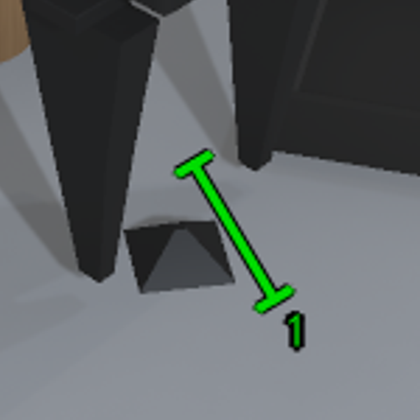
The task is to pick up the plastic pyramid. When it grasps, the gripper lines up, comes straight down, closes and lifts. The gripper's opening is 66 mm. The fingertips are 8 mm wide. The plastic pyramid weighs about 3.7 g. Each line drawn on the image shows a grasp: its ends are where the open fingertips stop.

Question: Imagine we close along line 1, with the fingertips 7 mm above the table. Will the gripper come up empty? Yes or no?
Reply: Yes
